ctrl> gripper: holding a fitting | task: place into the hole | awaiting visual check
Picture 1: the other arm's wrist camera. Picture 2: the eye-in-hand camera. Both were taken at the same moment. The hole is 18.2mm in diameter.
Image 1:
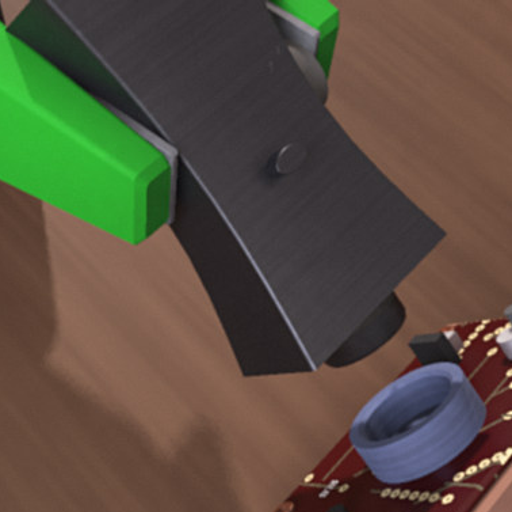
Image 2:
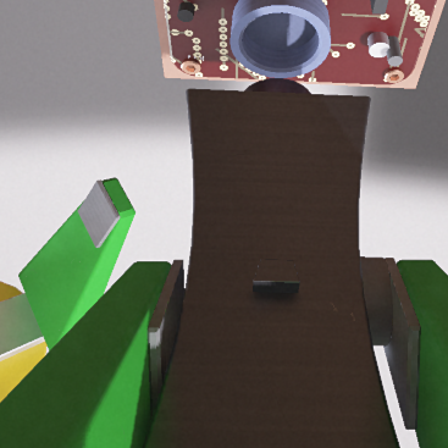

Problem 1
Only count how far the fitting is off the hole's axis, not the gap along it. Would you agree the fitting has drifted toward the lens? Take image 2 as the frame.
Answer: No
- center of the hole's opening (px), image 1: (404, 404)
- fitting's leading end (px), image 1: (366, 338)
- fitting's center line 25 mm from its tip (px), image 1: (284, 221)
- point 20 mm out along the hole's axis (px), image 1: (344, 318)
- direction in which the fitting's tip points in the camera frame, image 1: [0.58, 0.76, 0.29]
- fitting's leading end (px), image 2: (276, 102)
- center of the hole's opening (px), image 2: (280, 44)
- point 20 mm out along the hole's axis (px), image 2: (279, 109)
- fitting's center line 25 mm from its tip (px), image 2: (274, 204)
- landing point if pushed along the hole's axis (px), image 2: (277, 52)
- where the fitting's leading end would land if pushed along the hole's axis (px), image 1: (413, 406)
